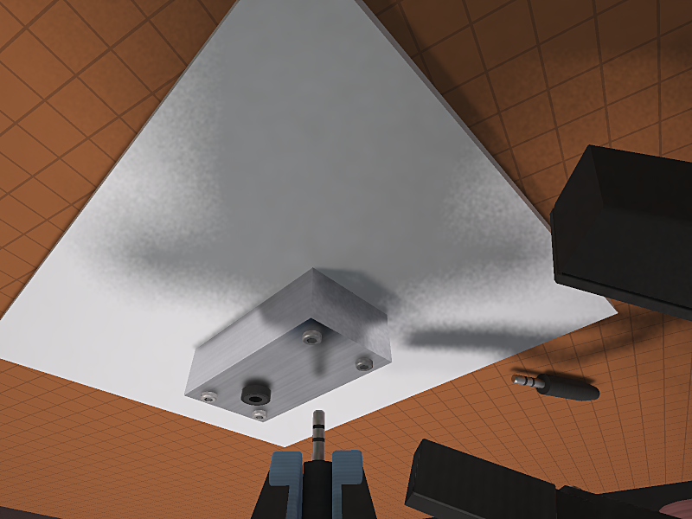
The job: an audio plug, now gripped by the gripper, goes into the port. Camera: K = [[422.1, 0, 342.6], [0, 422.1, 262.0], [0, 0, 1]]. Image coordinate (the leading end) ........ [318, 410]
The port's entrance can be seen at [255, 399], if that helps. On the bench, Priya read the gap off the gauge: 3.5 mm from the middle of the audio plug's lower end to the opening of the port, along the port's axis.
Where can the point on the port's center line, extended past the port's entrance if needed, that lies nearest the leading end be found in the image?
[254, 410]
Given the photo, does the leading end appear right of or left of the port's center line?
right
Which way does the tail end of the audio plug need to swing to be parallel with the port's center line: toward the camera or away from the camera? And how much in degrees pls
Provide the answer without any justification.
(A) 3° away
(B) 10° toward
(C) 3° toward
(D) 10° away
B
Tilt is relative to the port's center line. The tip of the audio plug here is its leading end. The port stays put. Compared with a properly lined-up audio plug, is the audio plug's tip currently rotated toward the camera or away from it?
The tip is rotated 10° toward the camera.
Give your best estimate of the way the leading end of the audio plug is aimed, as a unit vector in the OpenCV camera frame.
[-0.01, -0.84, 0.54]
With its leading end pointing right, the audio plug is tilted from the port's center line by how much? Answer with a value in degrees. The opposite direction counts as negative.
-1
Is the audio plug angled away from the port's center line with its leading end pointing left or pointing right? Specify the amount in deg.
left, 1°
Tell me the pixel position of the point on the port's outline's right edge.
[262, 399]
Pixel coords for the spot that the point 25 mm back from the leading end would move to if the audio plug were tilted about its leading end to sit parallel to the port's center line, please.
[317, 505]
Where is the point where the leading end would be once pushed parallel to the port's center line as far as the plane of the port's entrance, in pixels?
[319, 399]
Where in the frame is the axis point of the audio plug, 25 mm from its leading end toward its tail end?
[317, 508]
